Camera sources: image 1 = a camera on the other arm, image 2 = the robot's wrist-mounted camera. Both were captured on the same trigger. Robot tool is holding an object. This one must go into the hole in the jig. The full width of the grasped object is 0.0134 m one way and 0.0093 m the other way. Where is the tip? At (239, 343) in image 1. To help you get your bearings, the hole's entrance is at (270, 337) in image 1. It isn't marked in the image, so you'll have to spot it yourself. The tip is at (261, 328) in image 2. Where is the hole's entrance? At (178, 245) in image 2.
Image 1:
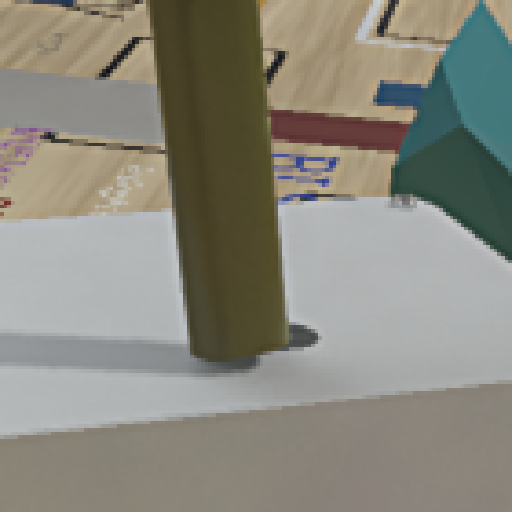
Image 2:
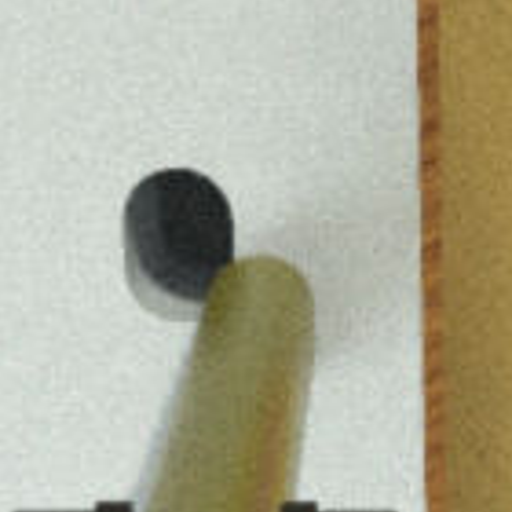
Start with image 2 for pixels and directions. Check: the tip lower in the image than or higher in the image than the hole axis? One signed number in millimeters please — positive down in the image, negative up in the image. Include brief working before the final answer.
Tip at (261, 328), hole at (178, 245)
Gap along the axis ≈ 2.6 mm
Pushed straight in, it lands at (263, 323)
Its miss has a component of 77.8 px down in the image
Scale that way ≈ 11.27 px/mm
Offset = 77.8 / 11.27 = 6.9 mm
So: +6.9
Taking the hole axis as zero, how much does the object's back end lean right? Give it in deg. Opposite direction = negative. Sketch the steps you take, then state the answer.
Tip at (261, 328)
30 mm back along its center line: (234, 456)
If it were straight, that would be at (239, 406)
The difference has a component of 5.6 px left
At about 13.62 px/mm, that's 5.6 / 13.62 = 0.4 mm
Its back end leans asin(0.4 / 30) = 1° that way, so its tip points right
So: -1
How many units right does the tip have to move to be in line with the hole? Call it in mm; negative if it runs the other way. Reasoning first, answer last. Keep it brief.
Tip at (261, 328), hole at (178, 245)
Gap along the axis ≈ 2.6 mm
Pushed straight in, it lands at (263, 323)
Its miss has a component of 82.7 px right
Scale that way ≈ 11.43 px/mm
Offset = 82.7 / 11.43 = 7.2 mm
So: -7.2
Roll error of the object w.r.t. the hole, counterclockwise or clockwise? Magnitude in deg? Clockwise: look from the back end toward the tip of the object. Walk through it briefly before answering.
Across its tip, its midline runs from (207, 328) to (315, 328)
Matched to the hole, that would run from (207, 329) to (315, 328)
So it's rolled about 1° clockwise
So: clockwise, 1°
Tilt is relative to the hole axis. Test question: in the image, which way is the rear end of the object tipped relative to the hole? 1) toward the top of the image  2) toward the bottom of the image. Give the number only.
2
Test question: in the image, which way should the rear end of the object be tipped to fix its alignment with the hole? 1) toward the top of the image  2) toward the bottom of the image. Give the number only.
1
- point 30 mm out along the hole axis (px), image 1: (278, 118)
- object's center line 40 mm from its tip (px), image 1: (206, 37)
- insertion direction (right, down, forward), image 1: [-0.08, 0.87, 0.48]
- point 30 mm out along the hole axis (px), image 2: (141, 307)
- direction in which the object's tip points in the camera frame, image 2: [0.00, -0.35, 0.94]
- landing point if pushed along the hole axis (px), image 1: (239, 362)
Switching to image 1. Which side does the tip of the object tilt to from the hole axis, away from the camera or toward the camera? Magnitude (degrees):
away, 2°
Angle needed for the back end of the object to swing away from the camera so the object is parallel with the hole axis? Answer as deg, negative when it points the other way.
+2
